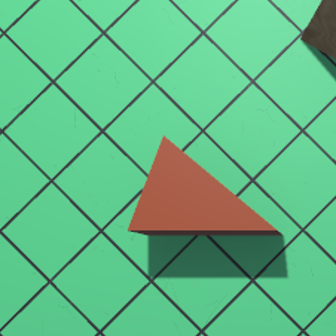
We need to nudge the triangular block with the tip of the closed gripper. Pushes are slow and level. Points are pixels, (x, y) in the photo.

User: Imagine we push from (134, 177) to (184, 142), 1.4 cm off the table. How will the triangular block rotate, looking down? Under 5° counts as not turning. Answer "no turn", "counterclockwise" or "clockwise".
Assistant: clockwise
